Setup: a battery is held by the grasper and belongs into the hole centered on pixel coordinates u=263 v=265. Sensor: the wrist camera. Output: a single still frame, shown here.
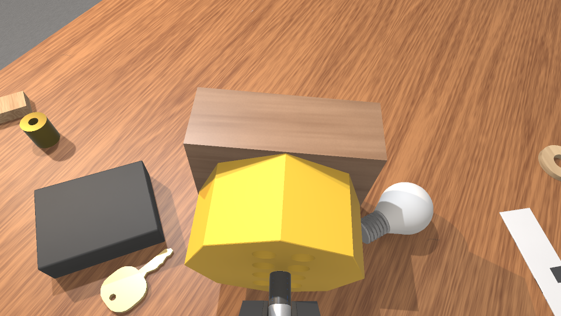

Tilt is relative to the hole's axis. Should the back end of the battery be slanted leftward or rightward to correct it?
It should be slanted leftward.

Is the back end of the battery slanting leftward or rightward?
It slants rightward.

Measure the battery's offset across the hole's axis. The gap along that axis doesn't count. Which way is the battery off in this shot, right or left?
It's off to the right.
